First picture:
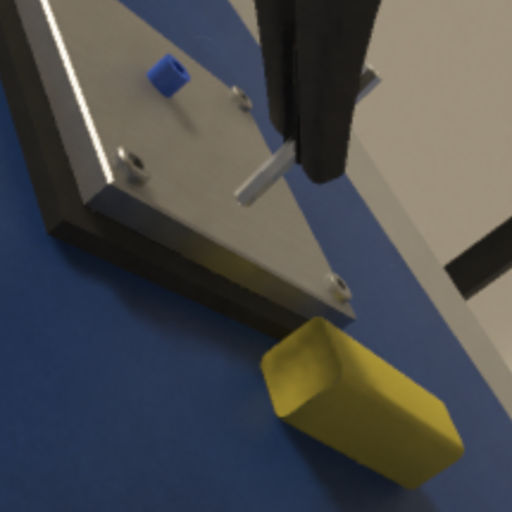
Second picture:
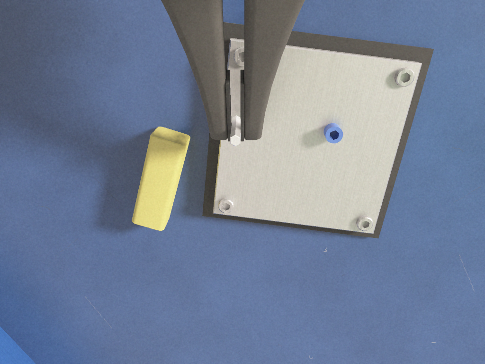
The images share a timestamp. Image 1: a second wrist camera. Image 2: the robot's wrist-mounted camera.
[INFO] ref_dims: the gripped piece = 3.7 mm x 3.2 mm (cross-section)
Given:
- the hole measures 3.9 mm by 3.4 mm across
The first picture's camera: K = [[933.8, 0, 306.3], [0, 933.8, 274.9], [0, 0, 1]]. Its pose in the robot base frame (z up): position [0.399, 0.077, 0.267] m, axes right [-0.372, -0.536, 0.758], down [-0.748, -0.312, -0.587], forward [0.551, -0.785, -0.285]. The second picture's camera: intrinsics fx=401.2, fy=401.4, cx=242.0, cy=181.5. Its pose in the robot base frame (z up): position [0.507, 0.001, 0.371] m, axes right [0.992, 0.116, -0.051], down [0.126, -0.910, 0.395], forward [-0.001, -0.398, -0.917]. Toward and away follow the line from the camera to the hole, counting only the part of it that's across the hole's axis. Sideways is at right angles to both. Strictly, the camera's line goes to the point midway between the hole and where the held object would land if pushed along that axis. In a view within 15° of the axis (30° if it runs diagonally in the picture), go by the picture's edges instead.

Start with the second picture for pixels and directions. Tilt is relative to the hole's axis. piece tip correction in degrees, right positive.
3.5
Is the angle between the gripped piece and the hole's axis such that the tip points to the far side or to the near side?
Far side
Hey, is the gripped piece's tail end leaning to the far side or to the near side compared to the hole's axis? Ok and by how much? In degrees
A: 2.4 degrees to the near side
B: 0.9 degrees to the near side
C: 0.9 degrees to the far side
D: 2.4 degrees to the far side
A
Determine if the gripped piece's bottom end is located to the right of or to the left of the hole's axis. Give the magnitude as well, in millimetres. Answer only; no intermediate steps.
Left, 35.8 mm
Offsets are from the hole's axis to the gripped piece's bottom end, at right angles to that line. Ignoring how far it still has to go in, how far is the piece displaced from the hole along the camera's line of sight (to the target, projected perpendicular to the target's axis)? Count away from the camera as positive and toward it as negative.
-13.2 mm
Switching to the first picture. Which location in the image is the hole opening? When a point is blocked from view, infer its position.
(178, 67)
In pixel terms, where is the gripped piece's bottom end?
(240, 200)
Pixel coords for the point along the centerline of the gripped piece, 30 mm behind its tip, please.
(367, 79)
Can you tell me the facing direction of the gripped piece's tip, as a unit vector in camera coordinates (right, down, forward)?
[-0.71, 0.64, 0.31]
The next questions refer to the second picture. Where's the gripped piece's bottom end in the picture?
(236, 120)
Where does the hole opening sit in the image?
(334, 135)
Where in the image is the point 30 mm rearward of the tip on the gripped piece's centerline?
(235, 139)
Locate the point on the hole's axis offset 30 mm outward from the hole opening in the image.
(349, 162)
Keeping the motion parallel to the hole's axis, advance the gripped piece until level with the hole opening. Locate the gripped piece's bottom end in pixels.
(236, 119)
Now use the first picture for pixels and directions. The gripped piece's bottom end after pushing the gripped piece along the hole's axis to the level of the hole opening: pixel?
(239, 201)
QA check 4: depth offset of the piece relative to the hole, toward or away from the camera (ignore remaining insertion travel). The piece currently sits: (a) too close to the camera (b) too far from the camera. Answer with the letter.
a
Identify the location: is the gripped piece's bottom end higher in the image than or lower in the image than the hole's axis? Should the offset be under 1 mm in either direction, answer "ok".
Lower
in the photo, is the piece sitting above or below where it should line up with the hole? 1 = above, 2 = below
2
